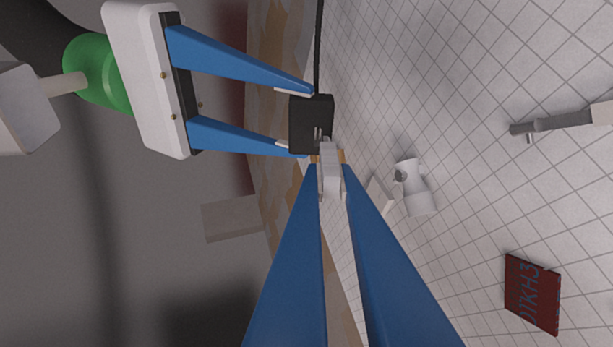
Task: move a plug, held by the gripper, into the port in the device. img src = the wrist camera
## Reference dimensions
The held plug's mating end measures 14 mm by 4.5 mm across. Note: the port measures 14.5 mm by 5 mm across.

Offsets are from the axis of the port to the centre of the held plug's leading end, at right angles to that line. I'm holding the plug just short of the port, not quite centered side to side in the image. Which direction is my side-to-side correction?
Leftward.

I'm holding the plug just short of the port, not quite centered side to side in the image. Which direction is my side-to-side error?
Rightward.

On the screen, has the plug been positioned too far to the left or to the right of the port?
It has been positioned too far to the right.
